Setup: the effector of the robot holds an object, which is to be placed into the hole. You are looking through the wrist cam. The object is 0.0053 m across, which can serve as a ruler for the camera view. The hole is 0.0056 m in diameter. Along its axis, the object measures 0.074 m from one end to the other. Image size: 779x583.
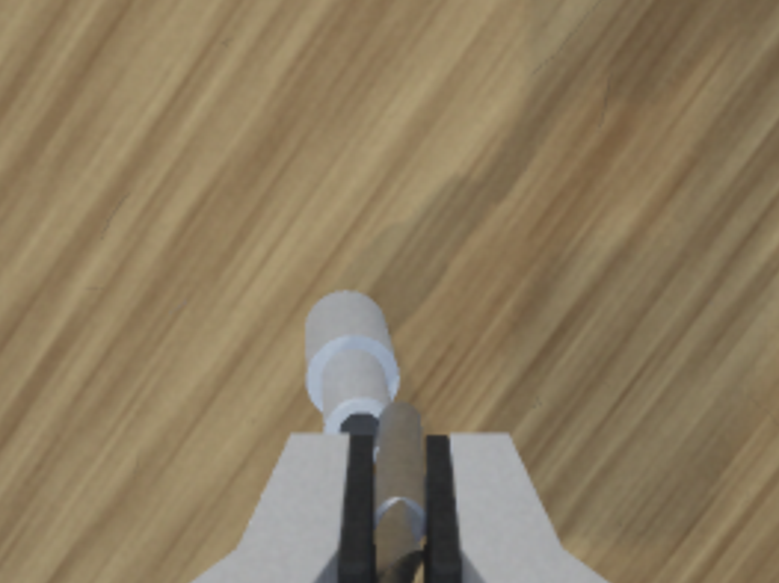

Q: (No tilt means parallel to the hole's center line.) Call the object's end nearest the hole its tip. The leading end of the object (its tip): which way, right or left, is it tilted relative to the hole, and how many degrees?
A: Right, 4°

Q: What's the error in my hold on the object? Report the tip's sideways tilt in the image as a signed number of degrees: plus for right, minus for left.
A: 4°

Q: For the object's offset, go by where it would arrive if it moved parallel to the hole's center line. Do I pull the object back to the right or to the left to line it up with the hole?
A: left

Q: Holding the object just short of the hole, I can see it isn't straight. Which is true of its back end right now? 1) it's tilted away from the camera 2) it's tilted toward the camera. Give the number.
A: 2

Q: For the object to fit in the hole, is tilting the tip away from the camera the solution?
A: No

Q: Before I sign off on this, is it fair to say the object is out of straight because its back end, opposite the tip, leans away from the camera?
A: No

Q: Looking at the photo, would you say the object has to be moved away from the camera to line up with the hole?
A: Yes

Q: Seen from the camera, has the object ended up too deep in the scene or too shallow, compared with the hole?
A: Too shallow
